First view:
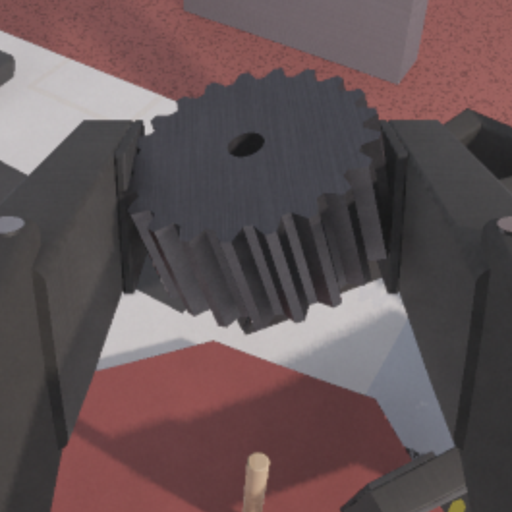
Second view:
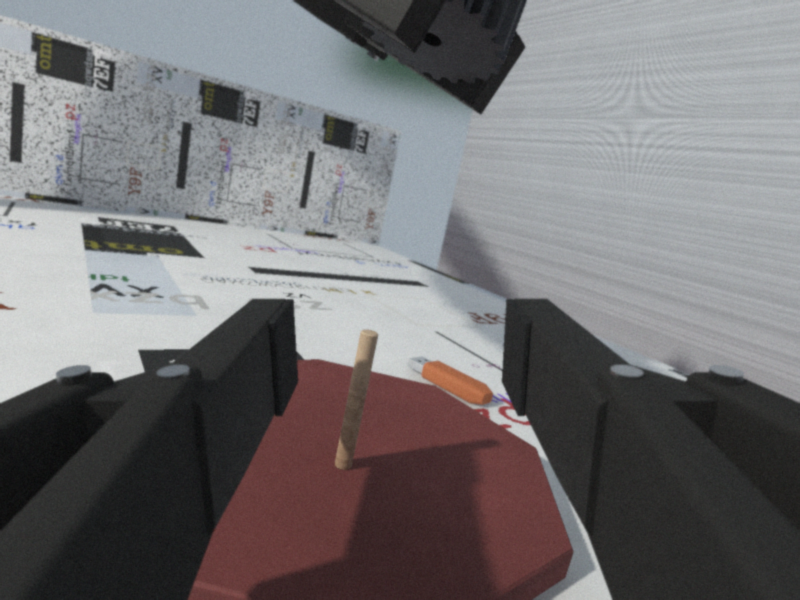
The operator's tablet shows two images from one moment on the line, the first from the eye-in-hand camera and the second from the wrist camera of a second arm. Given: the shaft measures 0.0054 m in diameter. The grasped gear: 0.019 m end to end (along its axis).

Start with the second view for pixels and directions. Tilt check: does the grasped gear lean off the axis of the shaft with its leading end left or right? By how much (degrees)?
9 deg left

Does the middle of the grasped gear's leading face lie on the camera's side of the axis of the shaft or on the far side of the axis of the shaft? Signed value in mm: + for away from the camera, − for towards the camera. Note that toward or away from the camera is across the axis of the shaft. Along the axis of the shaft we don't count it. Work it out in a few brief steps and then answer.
The second view: leading end at [431, 39], shaft at [369, 332]
The first view: leading end at [274, 232], shaft at [258, 461]
Let g be the gap along the axis, d the offset away from the second view's camera, and s the offset to the right in the second view
s ≈ 0.8 mm
In the second view it looks 78.7 mm out along the axis: 0.96 g + 0.29 d = 78.7
In the first view it looks -1.6 mm across the axis (right is positive): -0.84 d - 0.55 s = -1.6
Solving: g = 81.6 mm, d = 1.4 mm
Final answer: 1.4

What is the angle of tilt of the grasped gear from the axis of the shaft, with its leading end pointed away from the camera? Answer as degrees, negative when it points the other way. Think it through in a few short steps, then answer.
If it were straight, the grasped gear would be seen about 105° from end-on
It's seen about 119° from end-on
Its rear end leans 119 - 105 = 14° away from the camera, so its leading end points towards the camera
Final answer: -14

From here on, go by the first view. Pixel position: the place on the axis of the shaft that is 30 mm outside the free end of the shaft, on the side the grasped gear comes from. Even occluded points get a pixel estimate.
[265, 398]

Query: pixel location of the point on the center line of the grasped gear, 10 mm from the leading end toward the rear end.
[259, 187]

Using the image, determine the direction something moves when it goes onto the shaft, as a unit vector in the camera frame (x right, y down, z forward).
[-0.05, 0.79, 0.61]

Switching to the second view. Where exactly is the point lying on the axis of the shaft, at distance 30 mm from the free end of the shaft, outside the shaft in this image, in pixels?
[389, 232]

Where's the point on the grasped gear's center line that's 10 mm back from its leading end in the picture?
[444, 4]

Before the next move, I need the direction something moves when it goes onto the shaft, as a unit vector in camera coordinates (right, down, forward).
[-0.20, 0.96, 0.21]

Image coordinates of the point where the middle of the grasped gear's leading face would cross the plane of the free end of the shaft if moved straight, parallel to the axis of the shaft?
[372, 331]

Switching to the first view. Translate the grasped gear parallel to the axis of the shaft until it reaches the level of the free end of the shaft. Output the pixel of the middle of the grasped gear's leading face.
[251, 461]

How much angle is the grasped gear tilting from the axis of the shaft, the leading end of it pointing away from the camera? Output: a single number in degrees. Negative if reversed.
0
